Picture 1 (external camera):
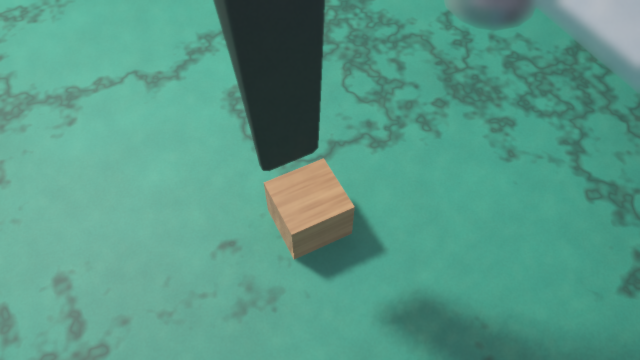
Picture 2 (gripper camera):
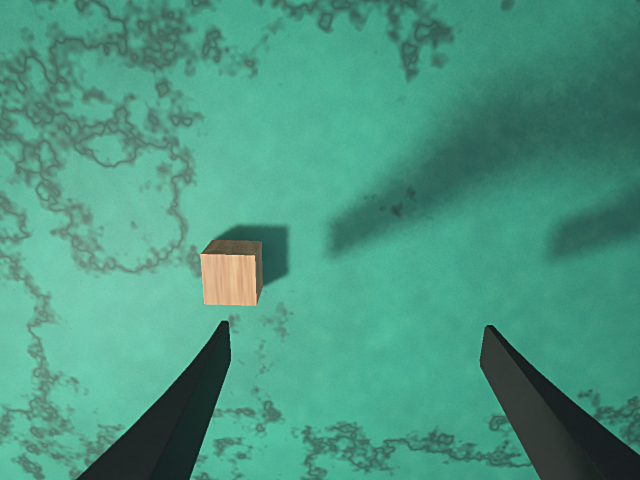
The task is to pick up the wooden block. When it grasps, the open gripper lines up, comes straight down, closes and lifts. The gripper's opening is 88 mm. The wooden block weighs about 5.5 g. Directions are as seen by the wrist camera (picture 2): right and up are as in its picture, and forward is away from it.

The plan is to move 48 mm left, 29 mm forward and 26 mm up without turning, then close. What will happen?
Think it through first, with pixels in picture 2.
Open fingertips: (130, 261) and (339, 265)
Their height above the table: 15 mm
Way in: clear.
The fingers overlap it by 3 mm from their tips.
Width at the pads: 22 mm
Once gripped, the pads press on it head-on.
Weight: about 5.5 g
Center of mass: (233, 271), 6 mm horizontally from the middle of where it's gripped
The pads can hold that.
Answer: It's held firmly, and lifts cleanly.

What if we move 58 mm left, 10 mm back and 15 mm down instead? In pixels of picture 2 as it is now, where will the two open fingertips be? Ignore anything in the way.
(43, 392) and (313, 397)

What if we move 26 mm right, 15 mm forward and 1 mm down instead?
(306, 332) and (534, 336)

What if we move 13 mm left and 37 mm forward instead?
(219, 319) and (420, 322)

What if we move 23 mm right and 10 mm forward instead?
(296, 333) and (531, 337)

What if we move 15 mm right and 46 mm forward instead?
(284, 315) and (476, 319)

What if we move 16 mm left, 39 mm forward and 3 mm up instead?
(212, 311) and (410, 314)
